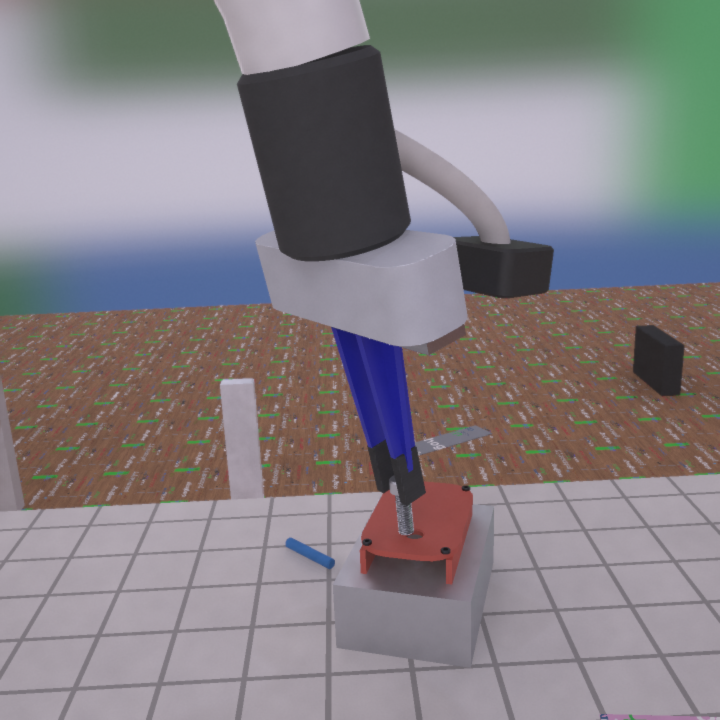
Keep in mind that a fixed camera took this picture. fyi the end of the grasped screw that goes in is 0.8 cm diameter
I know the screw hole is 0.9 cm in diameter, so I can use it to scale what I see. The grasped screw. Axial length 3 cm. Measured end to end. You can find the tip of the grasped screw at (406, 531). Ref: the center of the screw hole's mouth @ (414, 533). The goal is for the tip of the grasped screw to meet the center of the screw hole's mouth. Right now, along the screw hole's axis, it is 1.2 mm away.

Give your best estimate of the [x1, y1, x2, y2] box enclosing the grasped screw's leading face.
[399, 528, 413, 535]

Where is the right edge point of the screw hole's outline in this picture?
(423, 533)

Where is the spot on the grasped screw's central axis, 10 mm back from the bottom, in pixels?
(404, 514)

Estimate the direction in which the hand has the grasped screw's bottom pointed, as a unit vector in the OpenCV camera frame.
[0.11, 0.95, 0.28]

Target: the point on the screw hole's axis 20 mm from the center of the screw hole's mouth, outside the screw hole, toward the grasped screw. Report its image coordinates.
(413, 498)

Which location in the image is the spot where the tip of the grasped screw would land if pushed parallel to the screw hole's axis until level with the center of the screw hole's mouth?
(406, 534)

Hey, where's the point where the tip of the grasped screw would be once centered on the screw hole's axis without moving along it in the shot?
(414, 531)

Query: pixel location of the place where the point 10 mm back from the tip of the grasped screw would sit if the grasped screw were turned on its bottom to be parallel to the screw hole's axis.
(406, 514)

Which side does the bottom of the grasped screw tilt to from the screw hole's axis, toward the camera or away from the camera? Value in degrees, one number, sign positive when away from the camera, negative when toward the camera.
0

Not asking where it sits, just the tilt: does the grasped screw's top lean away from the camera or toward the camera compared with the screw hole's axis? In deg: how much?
0 degrees

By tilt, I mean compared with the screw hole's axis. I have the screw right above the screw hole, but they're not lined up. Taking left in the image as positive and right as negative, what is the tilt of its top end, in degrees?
4°

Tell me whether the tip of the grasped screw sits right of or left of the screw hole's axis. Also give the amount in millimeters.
4.2 mm left

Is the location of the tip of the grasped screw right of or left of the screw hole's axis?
Left

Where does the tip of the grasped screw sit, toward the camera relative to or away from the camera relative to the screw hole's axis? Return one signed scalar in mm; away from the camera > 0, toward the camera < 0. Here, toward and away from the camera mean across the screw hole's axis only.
-0.3

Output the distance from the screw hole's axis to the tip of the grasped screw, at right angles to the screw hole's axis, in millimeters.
4.2

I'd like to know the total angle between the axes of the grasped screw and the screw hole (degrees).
4
